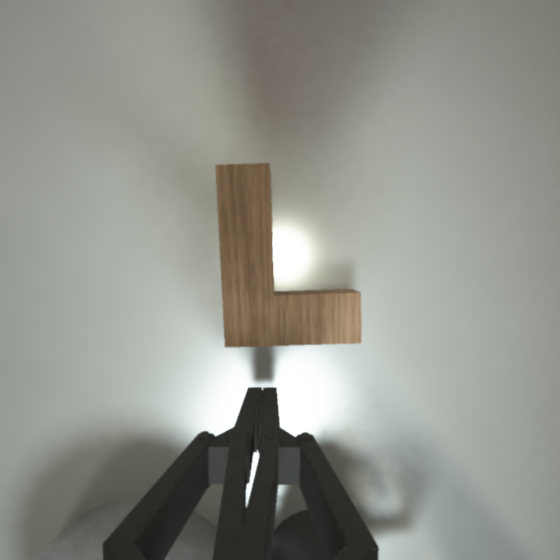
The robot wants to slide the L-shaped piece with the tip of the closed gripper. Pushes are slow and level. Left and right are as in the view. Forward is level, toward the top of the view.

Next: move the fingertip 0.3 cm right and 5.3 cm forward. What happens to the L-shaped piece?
It slides along with almost no turn.

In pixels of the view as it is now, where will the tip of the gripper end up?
[266, 314]

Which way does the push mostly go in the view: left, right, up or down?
up

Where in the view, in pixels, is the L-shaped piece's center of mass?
[270, 277]

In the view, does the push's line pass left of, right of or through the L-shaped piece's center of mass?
Through it
